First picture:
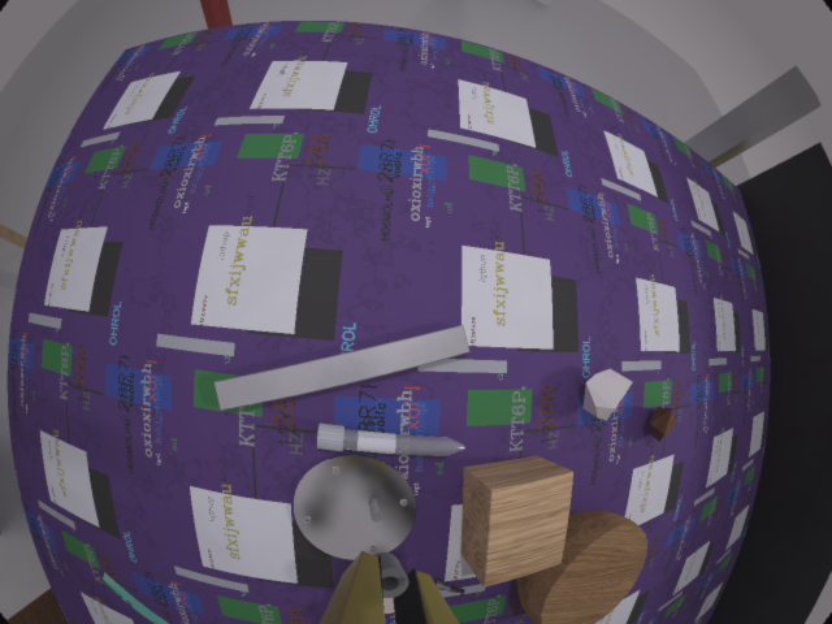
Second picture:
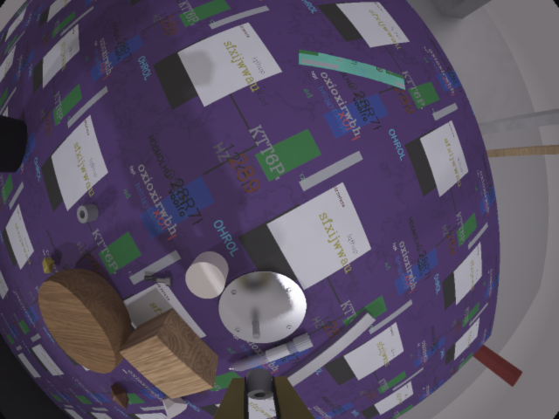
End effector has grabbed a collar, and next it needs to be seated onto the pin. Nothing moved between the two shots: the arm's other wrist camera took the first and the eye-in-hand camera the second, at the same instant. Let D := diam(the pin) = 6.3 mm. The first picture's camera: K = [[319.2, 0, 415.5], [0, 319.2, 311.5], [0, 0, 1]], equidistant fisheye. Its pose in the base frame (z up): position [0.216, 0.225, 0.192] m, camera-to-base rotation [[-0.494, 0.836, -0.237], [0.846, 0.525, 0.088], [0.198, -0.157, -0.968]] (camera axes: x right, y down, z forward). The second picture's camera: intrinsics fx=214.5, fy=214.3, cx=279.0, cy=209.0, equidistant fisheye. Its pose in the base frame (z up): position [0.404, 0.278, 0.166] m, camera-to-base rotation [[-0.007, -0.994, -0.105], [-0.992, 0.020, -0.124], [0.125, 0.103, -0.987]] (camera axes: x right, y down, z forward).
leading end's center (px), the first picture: (382, 566)
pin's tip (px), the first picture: (376, 517)
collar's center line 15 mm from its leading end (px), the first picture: (388, 582)
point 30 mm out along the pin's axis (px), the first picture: (382, 544)
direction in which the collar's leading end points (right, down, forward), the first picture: [-0.27, 0.29, 0.92]
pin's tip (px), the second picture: (256, 336)
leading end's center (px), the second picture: (258, 374)
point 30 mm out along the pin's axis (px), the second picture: (258, 361)
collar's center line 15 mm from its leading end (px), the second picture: (260, 393)
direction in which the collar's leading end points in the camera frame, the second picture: [-0.12, -0.26, 0.96]
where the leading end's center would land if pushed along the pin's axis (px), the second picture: (256, 333)
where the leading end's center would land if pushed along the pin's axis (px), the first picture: (373, 521)
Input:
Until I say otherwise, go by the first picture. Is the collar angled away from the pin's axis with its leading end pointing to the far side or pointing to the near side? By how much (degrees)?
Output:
far side, 7 deg
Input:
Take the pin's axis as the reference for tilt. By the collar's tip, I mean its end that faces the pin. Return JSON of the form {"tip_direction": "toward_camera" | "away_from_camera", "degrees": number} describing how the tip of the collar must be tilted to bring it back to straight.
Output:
{"tip_direction": "toward_camera", "degrees": 7}
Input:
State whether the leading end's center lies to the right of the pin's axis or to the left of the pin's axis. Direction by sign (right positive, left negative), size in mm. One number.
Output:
-2
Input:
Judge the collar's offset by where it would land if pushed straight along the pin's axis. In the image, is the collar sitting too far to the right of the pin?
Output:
No
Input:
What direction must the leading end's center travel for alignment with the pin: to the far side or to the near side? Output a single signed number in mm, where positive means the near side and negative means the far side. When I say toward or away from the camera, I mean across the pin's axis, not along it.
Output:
3
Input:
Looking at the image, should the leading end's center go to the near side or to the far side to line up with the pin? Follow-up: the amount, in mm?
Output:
near side, 3 mm
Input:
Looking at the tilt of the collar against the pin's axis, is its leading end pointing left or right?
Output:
left
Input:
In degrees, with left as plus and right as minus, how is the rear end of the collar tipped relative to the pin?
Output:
-5°
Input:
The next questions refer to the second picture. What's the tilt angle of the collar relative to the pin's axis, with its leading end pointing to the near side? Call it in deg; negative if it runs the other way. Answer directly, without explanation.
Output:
9
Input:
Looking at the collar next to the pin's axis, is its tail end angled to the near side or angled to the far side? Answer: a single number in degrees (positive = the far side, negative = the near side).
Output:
9
